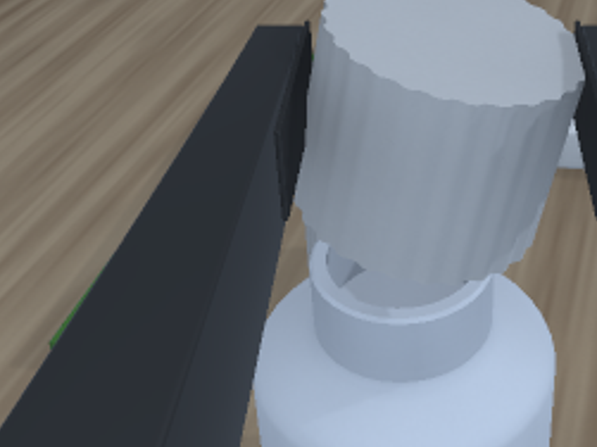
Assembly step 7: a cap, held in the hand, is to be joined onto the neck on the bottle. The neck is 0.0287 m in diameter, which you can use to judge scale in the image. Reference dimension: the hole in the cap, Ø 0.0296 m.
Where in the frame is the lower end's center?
[415, 198]

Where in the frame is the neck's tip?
[402, 255]

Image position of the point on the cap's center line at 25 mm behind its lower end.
[453, 44]

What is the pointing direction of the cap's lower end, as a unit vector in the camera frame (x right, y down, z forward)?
[-0.21, 0.86, 0.47]

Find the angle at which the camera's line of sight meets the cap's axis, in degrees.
54°

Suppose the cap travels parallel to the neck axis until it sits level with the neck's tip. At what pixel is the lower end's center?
[417, 288]

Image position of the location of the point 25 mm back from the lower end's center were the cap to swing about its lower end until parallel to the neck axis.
[413, 40]

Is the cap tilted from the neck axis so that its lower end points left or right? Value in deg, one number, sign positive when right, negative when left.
-12

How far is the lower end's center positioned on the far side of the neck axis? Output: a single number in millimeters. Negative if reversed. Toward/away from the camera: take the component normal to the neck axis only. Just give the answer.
-7.6

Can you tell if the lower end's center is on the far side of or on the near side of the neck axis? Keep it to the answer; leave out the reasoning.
Near side

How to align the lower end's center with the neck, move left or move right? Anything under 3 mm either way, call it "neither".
neither
